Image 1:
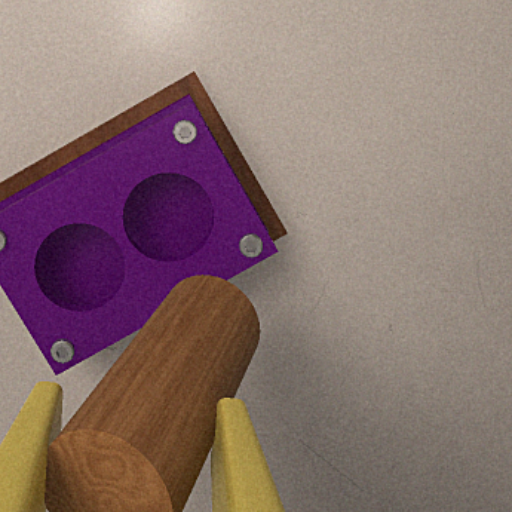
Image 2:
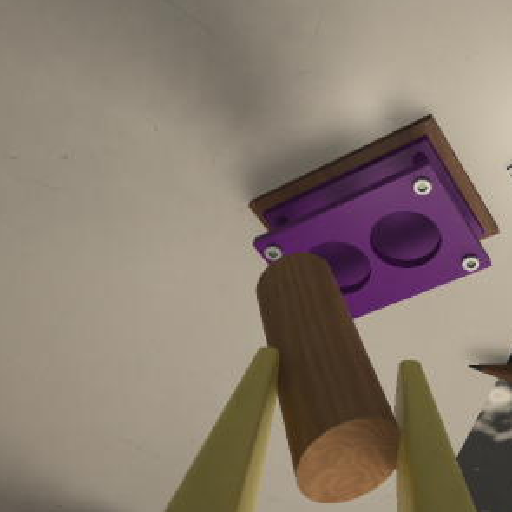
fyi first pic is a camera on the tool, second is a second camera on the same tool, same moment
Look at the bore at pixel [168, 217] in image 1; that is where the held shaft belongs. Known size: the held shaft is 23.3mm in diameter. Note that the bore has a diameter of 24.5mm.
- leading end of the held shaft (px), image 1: (210, 322)
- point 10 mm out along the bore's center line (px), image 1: (168, 229)
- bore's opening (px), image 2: (336, 268)
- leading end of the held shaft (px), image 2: (295, 285)
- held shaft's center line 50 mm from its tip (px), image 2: (341, 430)
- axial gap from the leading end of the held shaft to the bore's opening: 27 mm
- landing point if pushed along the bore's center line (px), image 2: (308, 229)
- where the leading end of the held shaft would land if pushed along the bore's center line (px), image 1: (203, 278)
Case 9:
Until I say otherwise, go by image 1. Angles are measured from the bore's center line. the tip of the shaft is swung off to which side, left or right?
right
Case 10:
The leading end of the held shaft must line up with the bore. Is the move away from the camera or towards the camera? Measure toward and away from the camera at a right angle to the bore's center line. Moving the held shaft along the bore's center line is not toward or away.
towards
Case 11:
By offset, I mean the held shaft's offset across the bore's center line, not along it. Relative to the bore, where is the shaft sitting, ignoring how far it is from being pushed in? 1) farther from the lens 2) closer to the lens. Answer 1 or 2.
1
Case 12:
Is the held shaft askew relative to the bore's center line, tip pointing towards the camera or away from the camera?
towards
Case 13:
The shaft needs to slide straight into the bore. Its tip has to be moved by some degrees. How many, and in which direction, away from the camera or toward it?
2 degrees, away from the camera.
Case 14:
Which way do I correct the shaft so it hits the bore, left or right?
left
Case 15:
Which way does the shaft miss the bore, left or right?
right
